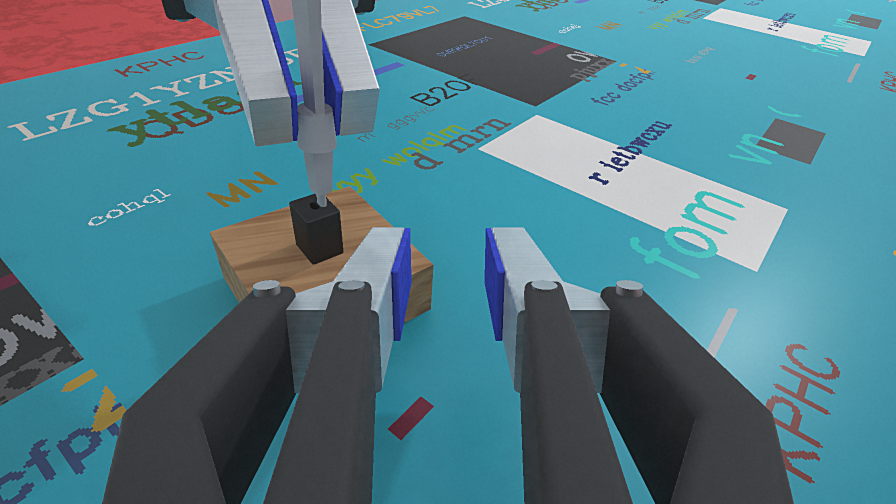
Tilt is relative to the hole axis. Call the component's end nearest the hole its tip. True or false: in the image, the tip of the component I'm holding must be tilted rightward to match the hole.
True
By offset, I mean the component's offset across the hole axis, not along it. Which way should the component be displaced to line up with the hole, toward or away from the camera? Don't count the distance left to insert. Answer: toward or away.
away
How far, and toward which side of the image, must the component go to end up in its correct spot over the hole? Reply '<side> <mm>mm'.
left 2.3mm
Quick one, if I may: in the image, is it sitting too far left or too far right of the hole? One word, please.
right
